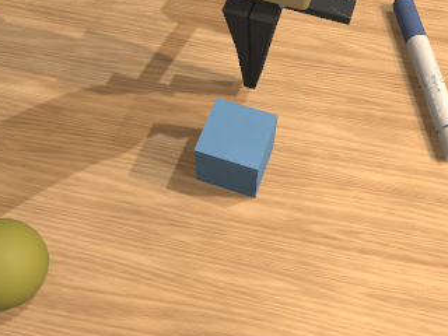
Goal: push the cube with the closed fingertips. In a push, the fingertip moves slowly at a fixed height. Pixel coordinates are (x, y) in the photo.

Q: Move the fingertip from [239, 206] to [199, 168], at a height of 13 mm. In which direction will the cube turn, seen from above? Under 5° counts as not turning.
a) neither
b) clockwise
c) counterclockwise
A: b
